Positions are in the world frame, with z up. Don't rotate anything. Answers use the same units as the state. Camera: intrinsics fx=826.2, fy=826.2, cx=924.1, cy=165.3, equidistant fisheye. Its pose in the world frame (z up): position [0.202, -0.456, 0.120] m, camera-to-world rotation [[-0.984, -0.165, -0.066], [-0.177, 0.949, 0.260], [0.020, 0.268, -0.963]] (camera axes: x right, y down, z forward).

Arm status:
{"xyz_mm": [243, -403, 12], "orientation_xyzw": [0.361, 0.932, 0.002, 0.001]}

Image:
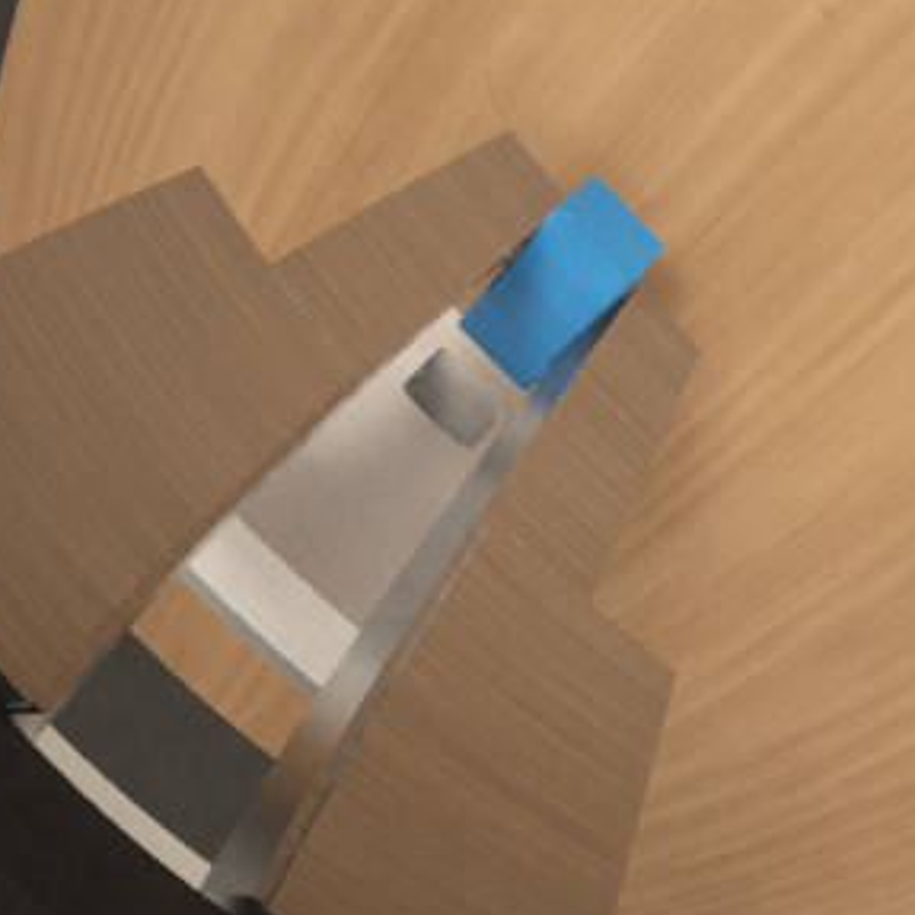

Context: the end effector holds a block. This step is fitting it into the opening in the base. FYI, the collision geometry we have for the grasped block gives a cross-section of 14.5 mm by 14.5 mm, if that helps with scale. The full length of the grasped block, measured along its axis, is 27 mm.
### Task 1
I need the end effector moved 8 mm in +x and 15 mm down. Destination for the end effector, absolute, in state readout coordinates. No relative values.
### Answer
[251, -403, -3]
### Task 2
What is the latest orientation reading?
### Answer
[0.361, 0.932, 0.002, 0.001]
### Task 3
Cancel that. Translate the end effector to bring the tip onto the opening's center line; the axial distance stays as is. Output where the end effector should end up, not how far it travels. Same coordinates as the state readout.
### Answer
[243, -403, 12]
